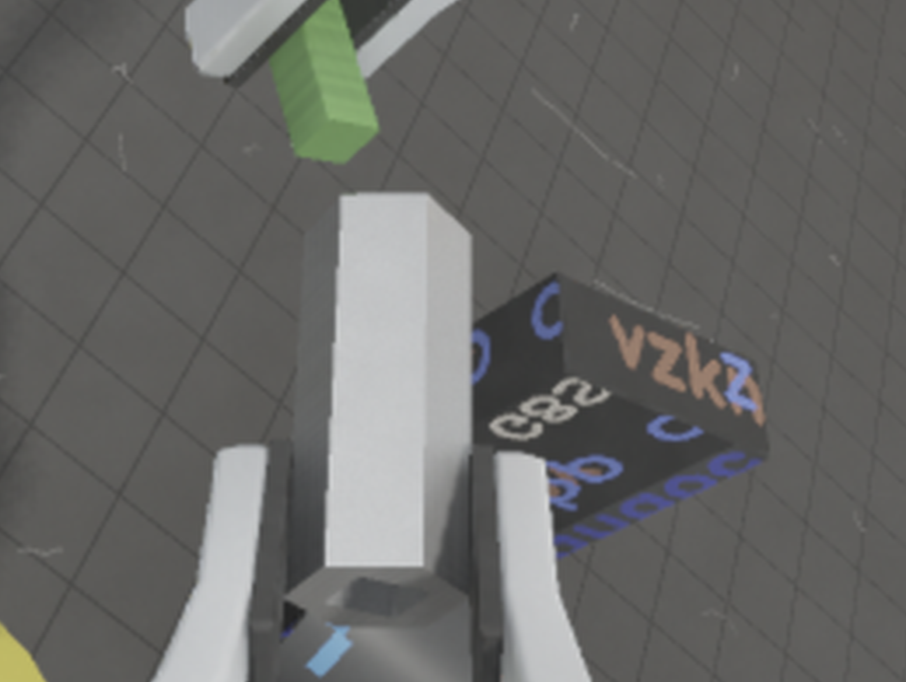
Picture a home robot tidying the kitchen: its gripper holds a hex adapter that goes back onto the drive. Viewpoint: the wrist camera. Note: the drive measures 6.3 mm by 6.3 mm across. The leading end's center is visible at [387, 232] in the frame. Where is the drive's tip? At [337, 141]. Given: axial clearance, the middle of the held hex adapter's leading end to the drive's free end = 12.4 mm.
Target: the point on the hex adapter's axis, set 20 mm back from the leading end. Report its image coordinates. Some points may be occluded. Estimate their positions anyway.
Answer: [382, 425]

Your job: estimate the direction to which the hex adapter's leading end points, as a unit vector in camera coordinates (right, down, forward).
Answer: [0.02, -0.82, 0.57]

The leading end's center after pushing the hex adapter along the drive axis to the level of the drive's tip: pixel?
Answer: [354, 123]

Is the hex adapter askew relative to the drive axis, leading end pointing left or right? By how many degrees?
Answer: 16 degrees right

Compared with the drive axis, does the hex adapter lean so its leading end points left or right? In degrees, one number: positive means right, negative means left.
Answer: 16

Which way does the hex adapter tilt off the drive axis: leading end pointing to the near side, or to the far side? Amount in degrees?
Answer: 6 degrees to the far side

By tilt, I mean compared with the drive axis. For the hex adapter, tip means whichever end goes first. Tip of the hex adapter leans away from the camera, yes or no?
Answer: Yes

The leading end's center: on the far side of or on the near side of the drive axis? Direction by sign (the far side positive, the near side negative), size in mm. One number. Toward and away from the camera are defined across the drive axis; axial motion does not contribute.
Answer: -2

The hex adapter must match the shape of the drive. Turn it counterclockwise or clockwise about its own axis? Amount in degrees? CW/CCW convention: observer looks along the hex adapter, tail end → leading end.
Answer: 9 degrees clockwise

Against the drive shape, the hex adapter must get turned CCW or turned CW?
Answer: CW
